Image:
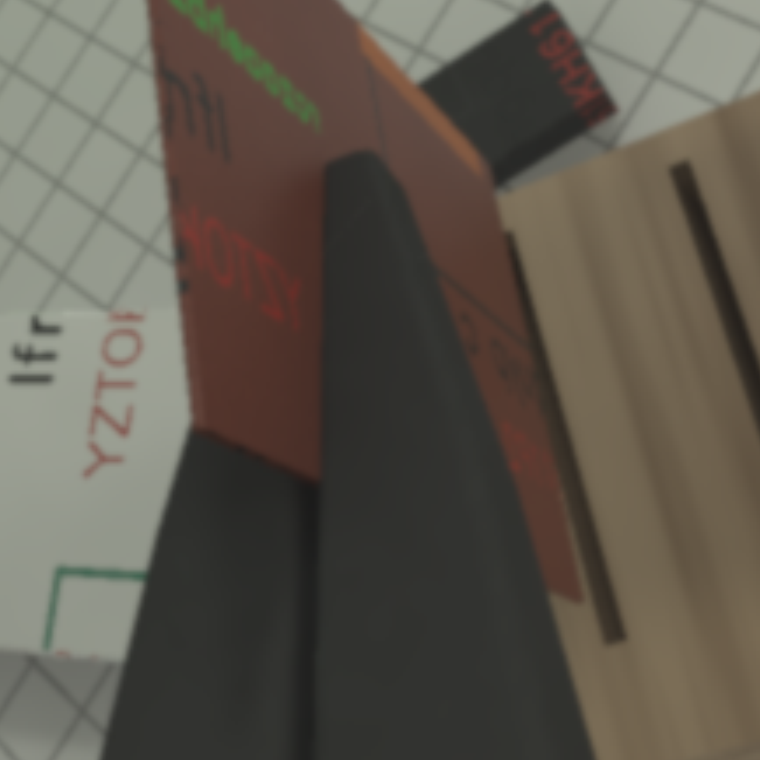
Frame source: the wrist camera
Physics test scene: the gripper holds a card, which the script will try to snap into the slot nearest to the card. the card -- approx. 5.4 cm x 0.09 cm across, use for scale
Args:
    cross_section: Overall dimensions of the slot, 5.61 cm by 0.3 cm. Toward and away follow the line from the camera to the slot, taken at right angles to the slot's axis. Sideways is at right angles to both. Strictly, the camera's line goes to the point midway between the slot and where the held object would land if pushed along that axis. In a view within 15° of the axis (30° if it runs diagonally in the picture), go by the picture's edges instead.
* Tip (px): (530, 370)
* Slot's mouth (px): (555, 424)
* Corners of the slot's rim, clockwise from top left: (492, 236), (512, 228), (627, 640), (604, 647)
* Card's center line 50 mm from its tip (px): (360, 230)
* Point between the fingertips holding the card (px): (332, 184)
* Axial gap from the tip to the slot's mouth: 21.6 mm
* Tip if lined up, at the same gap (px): (491, 387)
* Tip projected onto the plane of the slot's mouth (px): (591, 409)
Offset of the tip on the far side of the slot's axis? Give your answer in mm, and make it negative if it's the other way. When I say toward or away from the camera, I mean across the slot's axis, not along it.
-3.2
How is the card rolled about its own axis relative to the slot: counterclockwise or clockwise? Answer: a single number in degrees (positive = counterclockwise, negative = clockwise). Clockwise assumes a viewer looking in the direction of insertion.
-3
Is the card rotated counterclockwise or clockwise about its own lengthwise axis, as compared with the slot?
Clockwise
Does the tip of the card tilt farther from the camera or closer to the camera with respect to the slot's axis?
Farther
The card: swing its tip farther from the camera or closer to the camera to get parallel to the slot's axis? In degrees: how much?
Closer, 2°
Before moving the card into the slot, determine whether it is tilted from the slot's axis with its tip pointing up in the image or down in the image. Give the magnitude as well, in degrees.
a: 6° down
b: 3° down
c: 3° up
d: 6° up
b
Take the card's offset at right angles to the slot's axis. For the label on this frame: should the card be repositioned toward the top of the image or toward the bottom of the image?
Bottom
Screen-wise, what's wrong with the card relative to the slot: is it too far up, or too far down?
It's too far up on the screen.
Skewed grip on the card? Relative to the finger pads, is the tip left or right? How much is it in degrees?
Left, 3°
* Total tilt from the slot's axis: 3°
